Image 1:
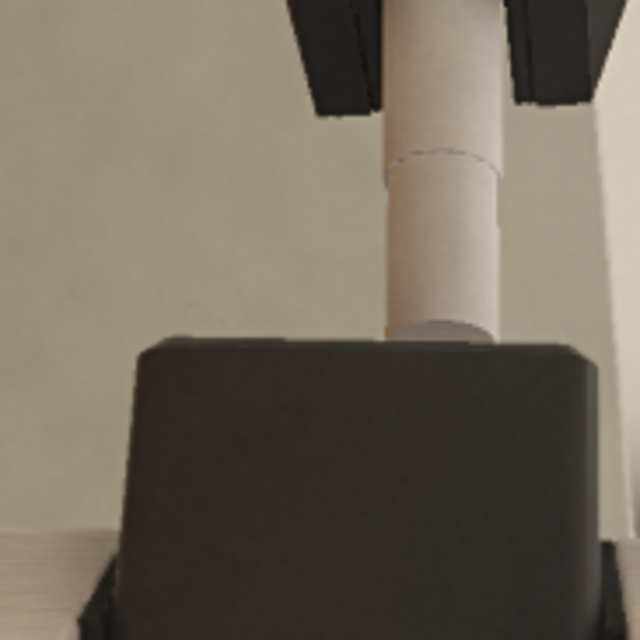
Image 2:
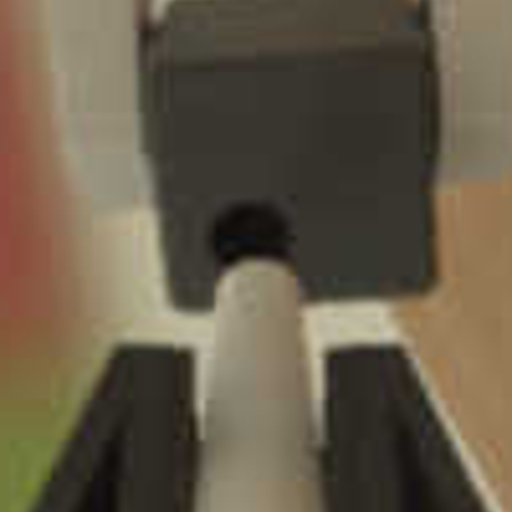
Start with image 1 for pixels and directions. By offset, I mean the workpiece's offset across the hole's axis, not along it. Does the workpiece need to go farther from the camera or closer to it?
Closer to the camera, by 2.2 mm.
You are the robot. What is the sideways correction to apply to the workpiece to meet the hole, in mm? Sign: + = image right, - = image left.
+0.8 mm
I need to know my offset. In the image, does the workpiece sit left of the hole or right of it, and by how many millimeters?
Left of it, 0.8 mm
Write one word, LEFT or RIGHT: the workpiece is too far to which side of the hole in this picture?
LEFT
